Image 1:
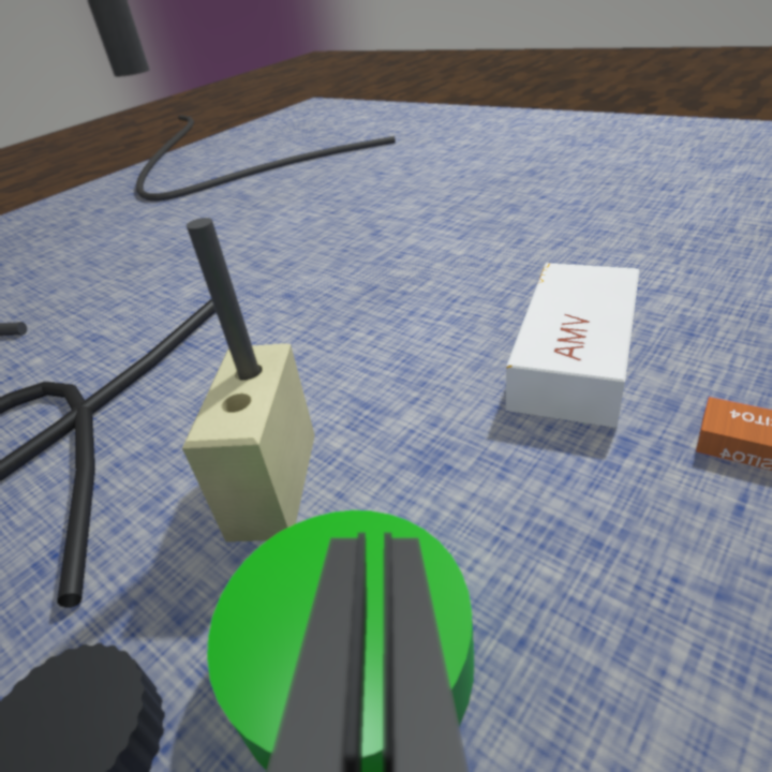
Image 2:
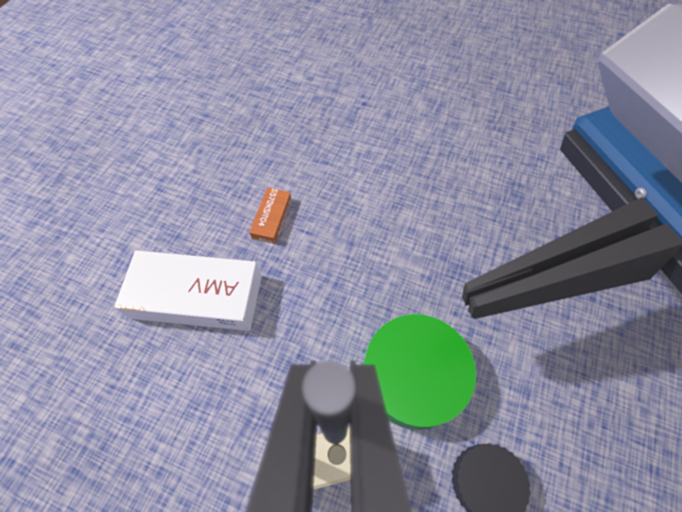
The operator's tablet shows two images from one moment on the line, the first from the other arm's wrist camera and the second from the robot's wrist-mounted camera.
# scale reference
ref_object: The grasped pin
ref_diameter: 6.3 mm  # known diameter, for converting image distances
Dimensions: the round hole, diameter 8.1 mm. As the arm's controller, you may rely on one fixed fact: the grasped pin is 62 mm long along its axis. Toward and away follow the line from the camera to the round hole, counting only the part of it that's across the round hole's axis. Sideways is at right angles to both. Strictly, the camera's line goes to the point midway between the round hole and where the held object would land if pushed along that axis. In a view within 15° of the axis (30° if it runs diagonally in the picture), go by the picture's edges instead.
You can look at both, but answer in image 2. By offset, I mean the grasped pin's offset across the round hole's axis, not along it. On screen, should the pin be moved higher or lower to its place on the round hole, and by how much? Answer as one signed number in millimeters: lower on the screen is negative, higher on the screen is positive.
-3.4 mm
